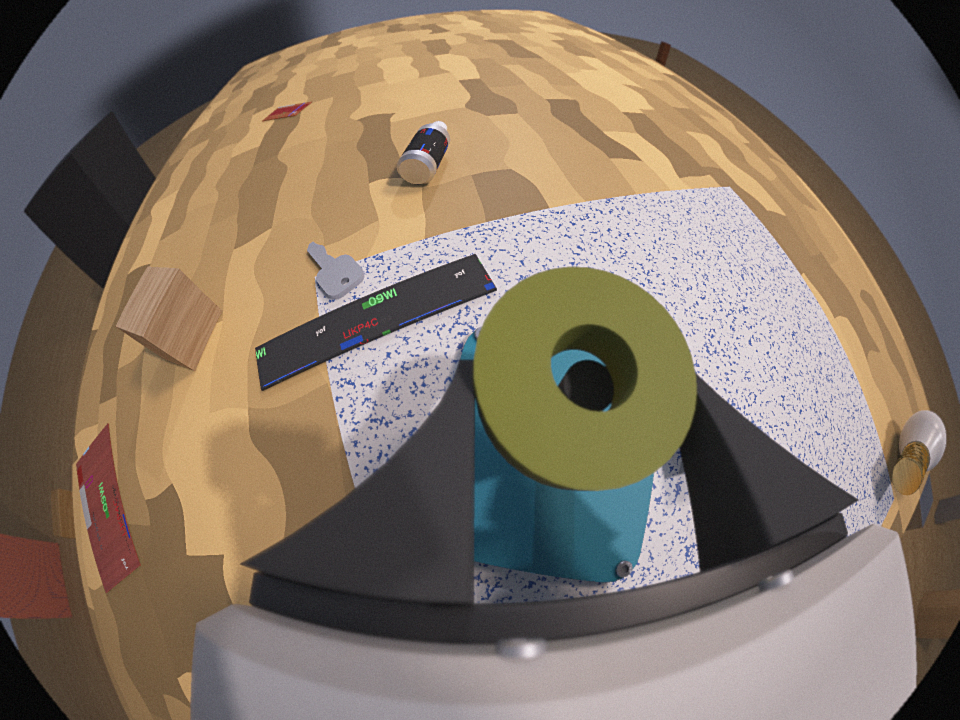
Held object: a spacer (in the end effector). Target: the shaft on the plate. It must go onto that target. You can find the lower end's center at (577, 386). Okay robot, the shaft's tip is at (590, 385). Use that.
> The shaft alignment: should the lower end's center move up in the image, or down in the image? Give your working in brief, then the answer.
Lower end at (577, 386), shaft at (590, 385)
Gap along the axis ≈ 2.8 mm
Pushed straight on, it lands at (574, 390)
Its miss has a component of 5.0 px down in the image
Scale that way ≈ 4.23 px/mm
Offset = 5.0 / 4.23 = 1.2 mm
Answer: Up

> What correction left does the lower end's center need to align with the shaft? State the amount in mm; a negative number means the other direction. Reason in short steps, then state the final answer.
Lower end at (577, 386), shaft at (590, 385)
Gap along the axis ≈ 2.8 mm
Pushed straight on, it lands at (574, 390)
Its miss has a component of 16.8 px left
Scale that way ≈ 4.19 px/mm
Offset = 16.8 / 4.19 = 4.0 mm
Answer: -4.0

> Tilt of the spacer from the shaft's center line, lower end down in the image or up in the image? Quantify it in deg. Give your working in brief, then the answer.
Lower end at (577, 386)
10 mm back along its center line: (591, 370)
If it were straight, that would be at (591, 368)
The difference has a component of 1.9 px down in the image
At about 4.97 px/mm, that's 1.9 / 4.97 = 0.4 mm
Its top leans asin(0.4 / 10) = 2° that way, so its lower end points up in the image
Answer: Up, 2°
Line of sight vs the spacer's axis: 23°
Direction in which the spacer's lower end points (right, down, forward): [0.00, 0.36, 0.93]
